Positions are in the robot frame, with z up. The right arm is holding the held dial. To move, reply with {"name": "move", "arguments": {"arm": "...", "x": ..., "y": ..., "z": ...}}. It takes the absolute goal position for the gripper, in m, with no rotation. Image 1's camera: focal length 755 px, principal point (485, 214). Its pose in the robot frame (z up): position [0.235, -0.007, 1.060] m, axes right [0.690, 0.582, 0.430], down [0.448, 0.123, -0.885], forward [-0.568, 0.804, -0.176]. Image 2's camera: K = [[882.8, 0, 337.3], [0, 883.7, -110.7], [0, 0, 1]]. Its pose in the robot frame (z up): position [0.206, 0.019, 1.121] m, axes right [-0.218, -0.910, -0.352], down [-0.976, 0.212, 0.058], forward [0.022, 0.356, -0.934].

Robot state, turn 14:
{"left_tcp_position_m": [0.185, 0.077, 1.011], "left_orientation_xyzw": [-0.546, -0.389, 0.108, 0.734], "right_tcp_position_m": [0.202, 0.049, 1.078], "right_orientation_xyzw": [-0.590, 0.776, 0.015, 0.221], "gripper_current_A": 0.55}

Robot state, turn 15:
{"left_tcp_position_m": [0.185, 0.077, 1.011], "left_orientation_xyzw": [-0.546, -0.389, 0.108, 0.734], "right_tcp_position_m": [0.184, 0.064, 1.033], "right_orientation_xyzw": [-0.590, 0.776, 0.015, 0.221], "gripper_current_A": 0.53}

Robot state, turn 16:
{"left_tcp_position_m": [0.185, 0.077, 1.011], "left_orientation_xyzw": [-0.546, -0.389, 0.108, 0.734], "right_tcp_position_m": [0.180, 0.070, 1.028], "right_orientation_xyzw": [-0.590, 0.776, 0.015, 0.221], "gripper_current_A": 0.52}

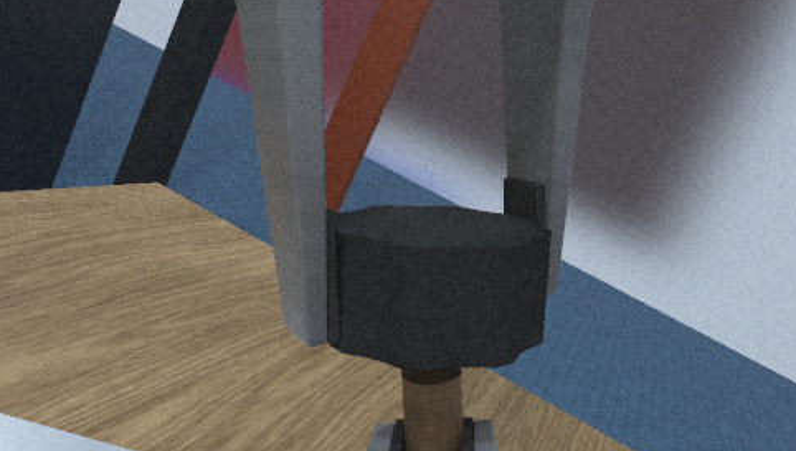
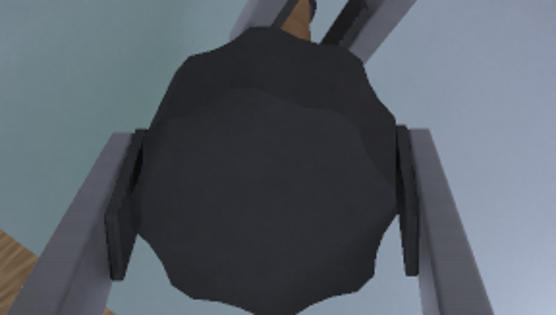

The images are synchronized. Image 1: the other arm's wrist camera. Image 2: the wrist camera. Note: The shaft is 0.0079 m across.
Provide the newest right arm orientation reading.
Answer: [-0.590, 0.776, 0.015, 0.221]
